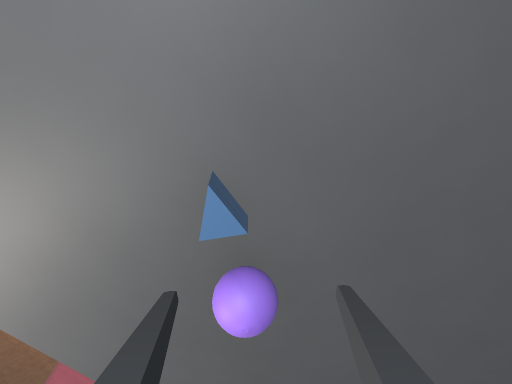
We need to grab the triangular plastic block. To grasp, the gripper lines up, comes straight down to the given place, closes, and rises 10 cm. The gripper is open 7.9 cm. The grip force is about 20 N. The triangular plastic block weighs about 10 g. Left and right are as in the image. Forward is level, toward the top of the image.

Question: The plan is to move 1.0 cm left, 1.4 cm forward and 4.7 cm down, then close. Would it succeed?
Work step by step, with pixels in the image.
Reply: Open fingertips: [177, 218] and [302, 214]
Their height above the table: 1.2 cm
Way in: clear.
The fingers overlap it by 0.8 cm from their tips.
Width at the pads: 2.8 cm
Once gripped, the pads press on it head-on.
Weight: about 10 g
Center of mass: [220, 212], 0.2 cm horizontally from the middle of where it's gripped
The pads can hold that.
Answer: Yes
